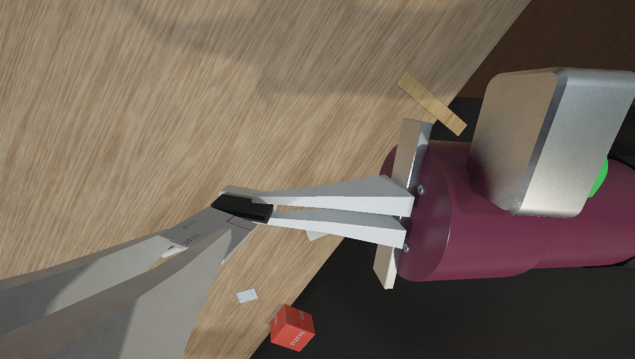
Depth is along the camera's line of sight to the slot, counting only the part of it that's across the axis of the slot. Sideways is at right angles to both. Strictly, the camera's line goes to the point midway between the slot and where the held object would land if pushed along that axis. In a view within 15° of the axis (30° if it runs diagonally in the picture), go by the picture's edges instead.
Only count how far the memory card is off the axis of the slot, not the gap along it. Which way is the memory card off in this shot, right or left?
It's off to the left.
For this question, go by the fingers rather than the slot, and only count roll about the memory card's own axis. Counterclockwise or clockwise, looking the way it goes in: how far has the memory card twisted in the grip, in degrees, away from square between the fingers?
clockwise, 19 degrees
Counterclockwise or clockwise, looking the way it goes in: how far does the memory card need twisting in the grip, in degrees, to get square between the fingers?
counterclockwise, 19 degrees
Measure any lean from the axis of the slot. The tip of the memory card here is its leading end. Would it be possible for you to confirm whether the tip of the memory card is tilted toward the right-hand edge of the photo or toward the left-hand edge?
It is tilted toward the right-hand edge.
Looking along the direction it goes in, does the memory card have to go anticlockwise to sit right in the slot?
Yes
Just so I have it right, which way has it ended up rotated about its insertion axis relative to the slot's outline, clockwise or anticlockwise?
Clockwise
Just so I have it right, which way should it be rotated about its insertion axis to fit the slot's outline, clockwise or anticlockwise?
Anticlockwise
